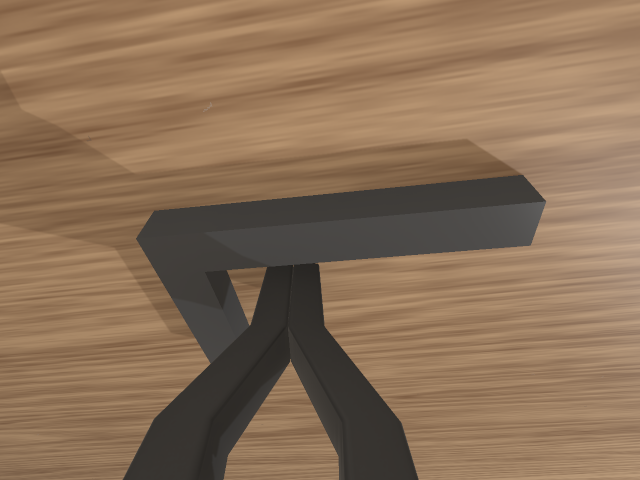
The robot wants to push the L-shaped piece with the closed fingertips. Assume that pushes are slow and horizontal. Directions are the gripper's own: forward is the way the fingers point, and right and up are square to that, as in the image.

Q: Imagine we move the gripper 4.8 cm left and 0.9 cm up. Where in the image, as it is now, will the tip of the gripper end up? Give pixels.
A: (159, 265)

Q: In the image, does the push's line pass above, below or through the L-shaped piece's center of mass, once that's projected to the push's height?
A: Below it

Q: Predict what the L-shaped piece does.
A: It slides, and turns clockwise by about 10° (seen from above).
